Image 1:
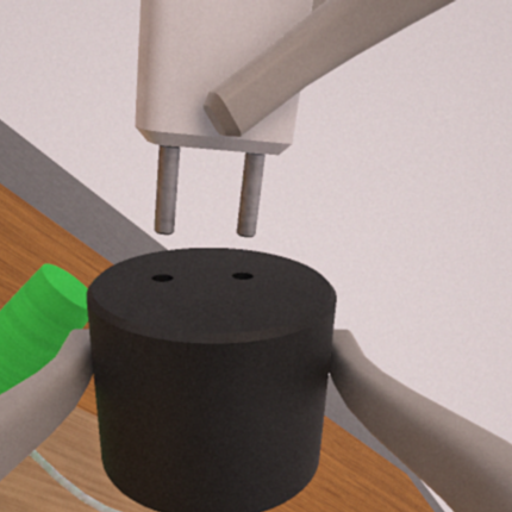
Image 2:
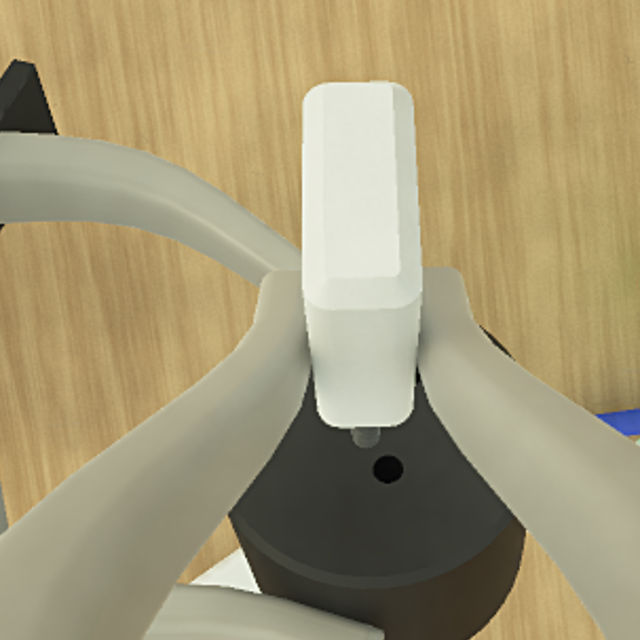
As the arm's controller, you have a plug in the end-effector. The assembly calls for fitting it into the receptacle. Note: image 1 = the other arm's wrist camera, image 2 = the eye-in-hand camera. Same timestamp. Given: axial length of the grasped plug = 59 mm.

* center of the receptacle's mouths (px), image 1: [202, 277]
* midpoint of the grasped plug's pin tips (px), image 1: [205, 234]
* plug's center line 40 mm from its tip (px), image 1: [224, 30]
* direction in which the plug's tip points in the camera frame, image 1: [-0.11, 0.92, 0.38]
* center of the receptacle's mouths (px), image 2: [398, 420]
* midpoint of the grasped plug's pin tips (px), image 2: [364, 382]
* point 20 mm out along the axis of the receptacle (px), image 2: [393, 359]
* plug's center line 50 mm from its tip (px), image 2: [360, 218]
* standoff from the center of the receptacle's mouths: 12 mm
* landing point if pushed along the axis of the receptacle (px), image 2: [369, 416]
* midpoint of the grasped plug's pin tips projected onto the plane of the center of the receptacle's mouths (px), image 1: [205, 284]
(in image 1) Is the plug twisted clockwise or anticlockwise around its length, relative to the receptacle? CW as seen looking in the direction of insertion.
anticlockwise
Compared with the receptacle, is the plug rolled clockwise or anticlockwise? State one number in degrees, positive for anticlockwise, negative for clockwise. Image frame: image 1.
13
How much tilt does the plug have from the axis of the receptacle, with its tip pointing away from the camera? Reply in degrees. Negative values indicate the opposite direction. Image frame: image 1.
-5
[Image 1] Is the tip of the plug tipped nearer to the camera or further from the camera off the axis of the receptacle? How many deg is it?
nearer, 5 degrees
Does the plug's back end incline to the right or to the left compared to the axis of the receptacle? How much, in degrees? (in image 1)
right, 5 degrees
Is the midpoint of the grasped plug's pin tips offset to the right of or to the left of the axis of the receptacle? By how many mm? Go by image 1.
right, 1 mm
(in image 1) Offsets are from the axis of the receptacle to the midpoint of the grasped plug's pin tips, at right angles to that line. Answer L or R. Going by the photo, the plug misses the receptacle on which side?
R
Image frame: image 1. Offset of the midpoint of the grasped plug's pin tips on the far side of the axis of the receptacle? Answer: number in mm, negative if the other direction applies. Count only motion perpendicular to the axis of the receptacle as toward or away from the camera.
-5
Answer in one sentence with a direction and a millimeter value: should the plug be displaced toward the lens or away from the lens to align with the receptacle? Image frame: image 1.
It should be displaced 5 mm away from the lens.
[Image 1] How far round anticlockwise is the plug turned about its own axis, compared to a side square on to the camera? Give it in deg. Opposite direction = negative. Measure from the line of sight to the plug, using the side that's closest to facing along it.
19
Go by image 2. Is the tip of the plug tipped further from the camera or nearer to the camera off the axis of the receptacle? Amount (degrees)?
further, 7 degrees
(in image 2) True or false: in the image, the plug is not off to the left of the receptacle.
False
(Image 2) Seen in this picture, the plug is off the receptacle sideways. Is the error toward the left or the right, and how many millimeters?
Toward the left, 5 mm
